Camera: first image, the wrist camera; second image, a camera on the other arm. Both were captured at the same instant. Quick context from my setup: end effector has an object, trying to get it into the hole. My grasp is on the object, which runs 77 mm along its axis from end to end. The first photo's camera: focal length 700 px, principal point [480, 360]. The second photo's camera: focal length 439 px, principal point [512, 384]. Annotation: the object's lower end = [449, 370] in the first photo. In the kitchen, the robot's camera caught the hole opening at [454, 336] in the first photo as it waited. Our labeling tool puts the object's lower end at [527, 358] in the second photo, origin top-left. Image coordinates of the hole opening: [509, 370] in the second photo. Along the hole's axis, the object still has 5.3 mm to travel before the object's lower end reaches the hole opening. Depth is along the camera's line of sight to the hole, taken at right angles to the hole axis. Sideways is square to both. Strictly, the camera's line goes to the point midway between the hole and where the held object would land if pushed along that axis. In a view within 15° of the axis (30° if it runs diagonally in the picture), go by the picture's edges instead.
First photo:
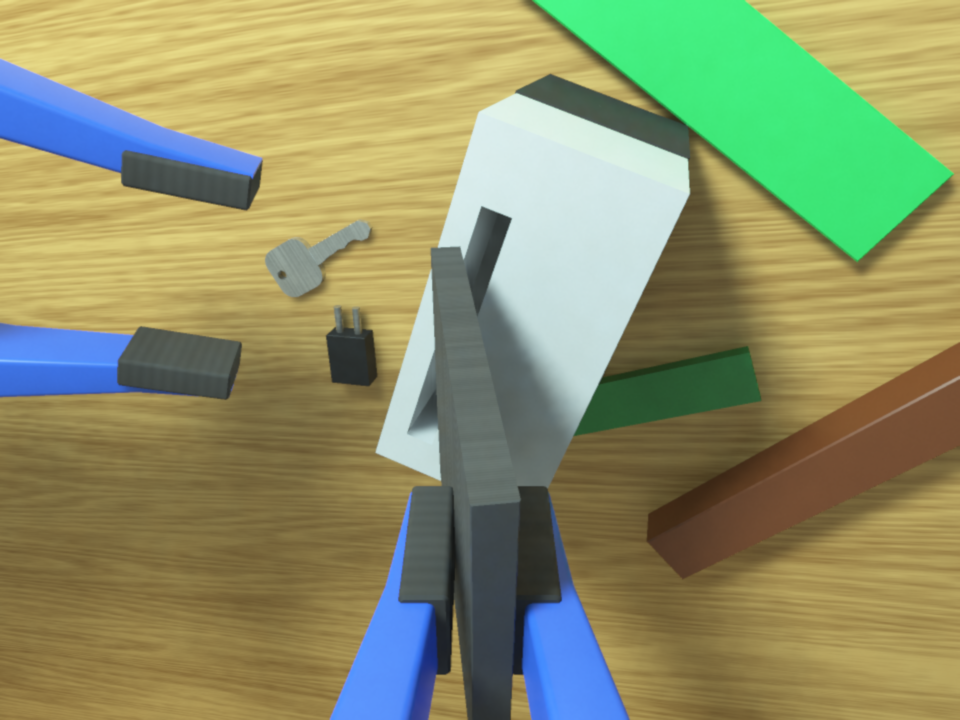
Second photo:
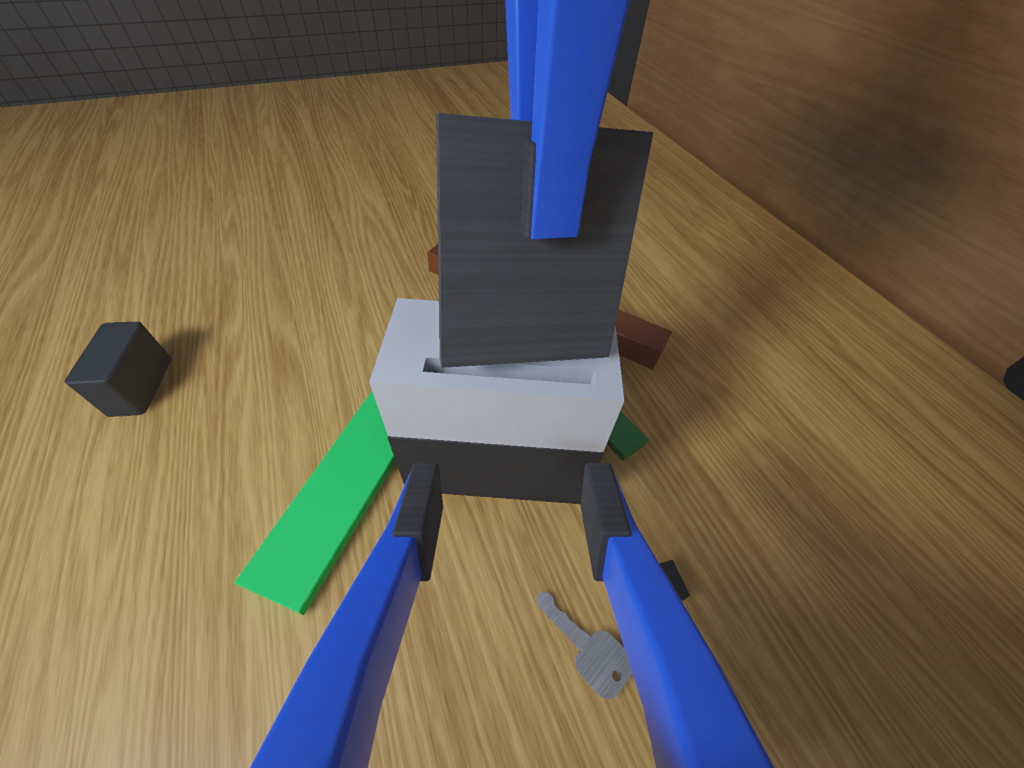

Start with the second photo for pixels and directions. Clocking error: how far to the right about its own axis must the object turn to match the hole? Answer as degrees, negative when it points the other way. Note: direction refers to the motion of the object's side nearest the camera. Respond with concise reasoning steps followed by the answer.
Across its leading end, its midline runs from [440, 364] to [605, 354]
Matched to the hole, that would run from [441, 351] to [613, 365]
So it's rolled about 18° to the right
So: -18
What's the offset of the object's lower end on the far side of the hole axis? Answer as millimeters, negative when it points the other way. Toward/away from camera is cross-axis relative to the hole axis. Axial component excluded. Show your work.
The second photo: leading end at [527, 358], hole at [509, 370]
The first photo: leading end at [449, 370], hole at [454, 336]
Let g be the gap along the axis, d the offset away from the second photo's camera, and s the offset to the right in the second photo
s ≈ 6.3 mm
In the second photo it looks 4.9 mm out along the axis: 0.64 g + 0.77 d - 0.02 s = 4.9
In the first photo it looks 3.6 mm across the axis (right is positive): 0.97 d + 0.24 s = 3.6
Solving: g = 5.3 mm, d = 2.2 mm
So: 2.2
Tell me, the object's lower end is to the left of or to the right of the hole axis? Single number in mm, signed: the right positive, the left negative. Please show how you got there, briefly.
Leading end at [527, 358], hole at [509, 370]
Gap along the axis ≈ 5.3 mm
Pushed straight in, it lands at [526, 367]
Its miss has a component of 16.4 px to the right
Scale that way ≈ 2.6 px/mm
Offset = 16.4 / 2.6 = 6.3 mm
So: 6.3
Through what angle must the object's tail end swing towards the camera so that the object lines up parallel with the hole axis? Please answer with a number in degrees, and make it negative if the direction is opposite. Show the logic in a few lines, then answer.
If it were straight, the object would be seen about 41° from end-on
It's seen about 64° from end-on
Its tail end leans 64 - 41 = 23° further from the camera, so its leading end points nearer to the camera
So: 23
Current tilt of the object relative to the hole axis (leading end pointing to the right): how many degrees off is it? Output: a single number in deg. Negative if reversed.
0
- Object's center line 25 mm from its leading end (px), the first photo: [459, 437]
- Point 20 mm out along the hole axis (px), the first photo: [428, 373]
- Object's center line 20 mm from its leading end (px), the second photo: [532, 308]
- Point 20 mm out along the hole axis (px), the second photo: [511, 334]
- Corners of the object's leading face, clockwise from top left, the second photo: [439, 359], [601, 350], [609, 357], [441, 368]
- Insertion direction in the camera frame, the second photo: [-0.04, 0.61, 0.79]
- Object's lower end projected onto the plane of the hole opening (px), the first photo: [455, 361]
